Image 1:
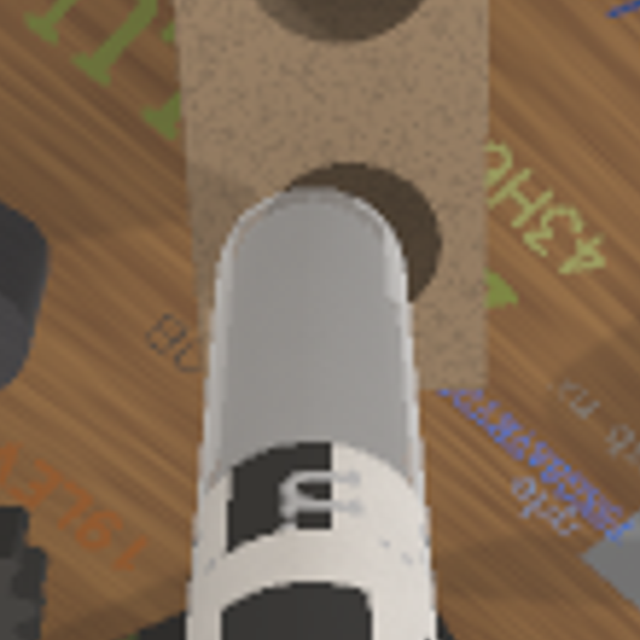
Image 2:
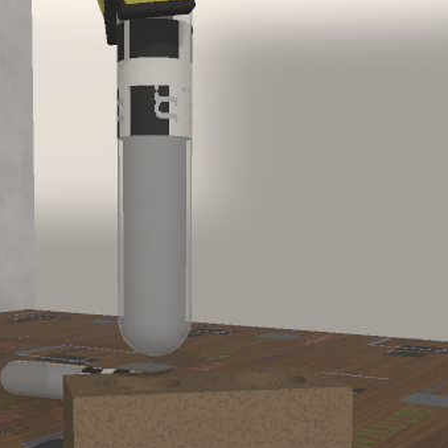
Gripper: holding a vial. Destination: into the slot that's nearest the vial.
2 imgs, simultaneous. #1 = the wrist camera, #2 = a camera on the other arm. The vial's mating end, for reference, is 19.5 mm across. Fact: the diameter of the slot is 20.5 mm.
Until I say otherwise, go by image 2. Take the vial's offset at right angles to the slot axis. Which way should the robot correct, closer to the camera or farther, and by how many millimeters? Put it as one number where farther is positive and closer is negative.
-5 mm
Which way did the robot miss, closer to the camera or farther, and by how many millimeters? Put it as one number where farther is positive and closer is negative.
+5 mm
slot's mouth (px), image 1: (349, 245)
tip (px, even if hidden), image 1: (311, 240)
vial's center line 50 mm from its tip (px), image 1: (311, 494)
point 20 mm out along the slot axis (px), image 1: (352, 331)
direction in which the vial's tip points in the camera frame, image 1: [0.00, -0.69, 0.73]
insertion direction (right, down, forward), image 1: [0.00, -0.69, 0.73]
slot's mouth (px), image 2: (141, 383)
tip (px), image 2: (154, 355)
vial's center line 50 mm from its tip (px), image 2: (154, 166)
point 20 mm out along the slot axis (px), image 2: (141, 307)
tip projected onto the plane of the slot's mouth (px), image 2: (154, 380)
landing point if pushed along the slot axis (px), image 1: (311, 213)
